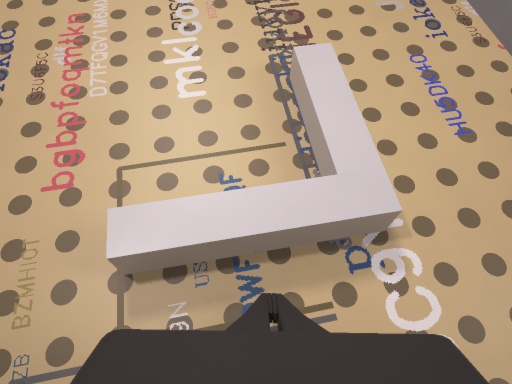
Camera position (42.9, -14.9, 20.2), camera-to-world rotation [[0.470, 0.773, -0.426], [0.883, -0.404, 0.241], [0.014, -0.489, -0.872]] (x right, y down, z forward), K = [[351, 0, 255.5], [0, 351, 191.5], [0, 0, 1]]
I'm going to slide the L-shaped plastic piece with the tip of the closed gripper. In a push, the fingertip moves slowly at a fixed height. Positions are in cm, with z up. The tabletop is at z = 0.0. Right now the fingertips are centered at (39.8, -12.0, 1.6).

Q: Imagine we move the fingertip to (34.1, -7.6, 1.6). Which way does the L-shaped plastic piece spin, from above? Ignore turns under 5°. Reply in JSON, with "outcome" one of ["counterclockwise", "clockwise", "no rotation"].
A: {"outcome": "no rotation"}
